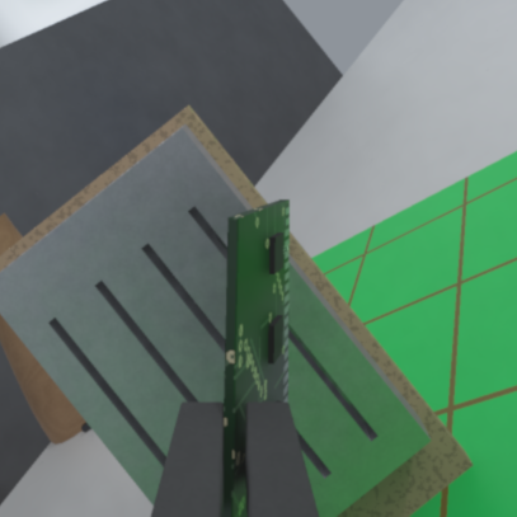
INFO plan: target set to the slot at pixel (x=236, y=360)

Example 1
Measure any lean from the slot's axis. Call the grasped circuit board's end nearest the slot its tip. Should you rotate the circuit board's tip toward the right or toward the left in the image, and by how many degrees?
Toward the left, 16.0°
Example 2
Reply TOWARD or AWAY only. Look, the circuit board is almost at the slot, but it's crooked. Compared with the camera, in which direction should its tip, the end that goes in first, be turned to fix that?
TOWARD
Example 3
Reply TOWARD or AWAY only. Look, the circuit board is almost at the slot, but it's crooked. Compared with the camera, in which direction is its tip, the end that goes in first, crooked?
AWAY
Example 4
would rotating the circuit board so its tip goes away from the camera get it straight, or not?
no
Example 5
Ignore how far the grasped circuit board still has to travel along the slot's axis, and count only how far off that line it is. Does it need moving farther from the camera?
Yes.
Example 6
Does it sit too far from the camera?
No.
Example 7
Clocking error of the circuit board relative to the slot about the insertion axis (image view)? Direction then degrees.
CW 38.6 deg
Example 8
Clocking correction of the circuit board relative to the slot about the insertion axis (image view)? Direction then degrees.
CCW 38.6 deg
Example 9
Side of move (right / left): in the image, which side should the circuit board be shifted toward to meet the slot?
Left
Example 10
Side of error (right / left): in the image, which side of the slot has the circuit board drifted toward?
Right
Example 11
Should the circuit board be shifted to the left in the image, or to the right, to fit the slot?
It should be shifted to the left.
